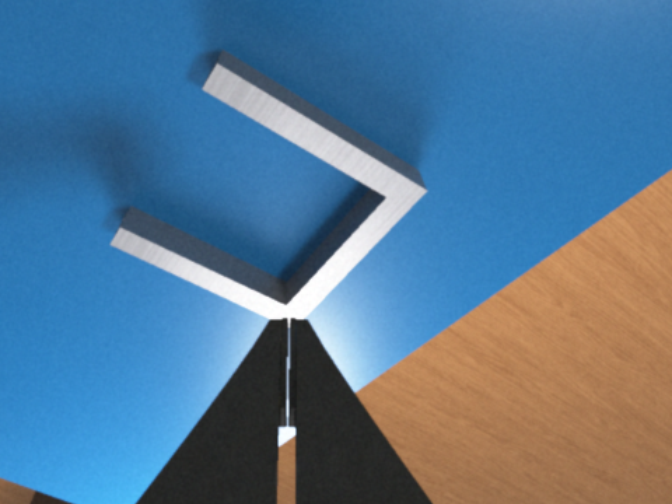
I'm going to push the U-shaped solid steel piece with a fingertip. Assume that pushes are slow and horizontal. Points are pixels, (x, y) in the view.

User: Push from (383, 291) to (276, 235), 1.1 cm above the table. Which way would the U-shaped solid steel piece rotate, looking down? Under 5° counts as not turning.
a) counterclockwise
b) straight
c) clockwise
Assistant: c
